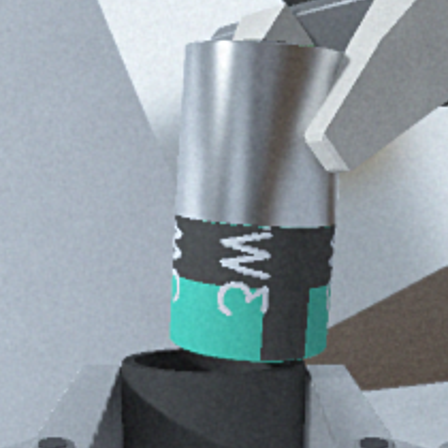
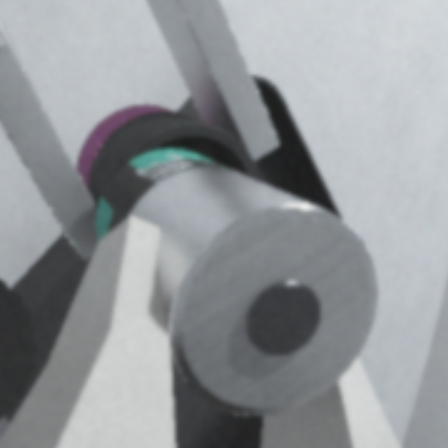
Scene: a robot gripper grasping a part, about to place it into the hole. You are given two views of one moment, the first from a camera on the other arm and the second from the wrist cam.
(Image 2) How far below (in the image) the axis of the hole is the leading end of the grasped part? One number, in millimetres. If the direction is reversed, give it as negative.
1.8
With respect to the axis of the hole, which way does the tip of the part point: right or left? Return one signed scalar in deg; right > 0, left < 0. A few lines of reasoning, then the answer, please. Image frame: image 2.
Tip at (167, 220)
50 mm back along its center line: (252, 292)
If it were straight, that would be at (279, 309)
The difference has a component of 27.1 px left
At about 5.62 px/mm, that's 27.1 / 5.62 = 4.8 mm
Its tail end leans asin(4.8 / 50) = 6° that way, so its tip points right
Answer: 6
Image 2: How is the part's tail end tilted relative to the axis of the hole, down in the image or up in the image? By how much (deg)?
4° up
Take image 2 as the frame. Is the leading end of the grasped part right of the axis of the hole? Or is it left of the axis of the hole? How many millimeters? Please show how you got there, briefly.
Tip at (167, 220), hole at (189, 204)
Gap along the axis ≈ 3.9 mm
Pushed straight in, it lands at (161, 215)
Its miss has a component of 28.3 px left
Scale that way ≈ 3.99 px/mm
Offset = 28.3 / 3.99 = 7.1 mm
Answer: 7.1 mm left
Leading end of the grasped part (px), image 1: (247, 342)
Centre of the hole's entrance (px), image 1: (213, 359)
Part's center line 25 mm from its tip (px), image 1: (255, 223)
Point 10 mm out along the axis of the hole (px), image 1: (213, 312)
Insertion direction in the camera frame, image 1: [0.00, 1.00, 0.06]
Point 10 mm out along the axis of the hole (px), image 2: (206, 216)
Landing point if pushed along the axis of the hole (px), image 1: (247, 360)
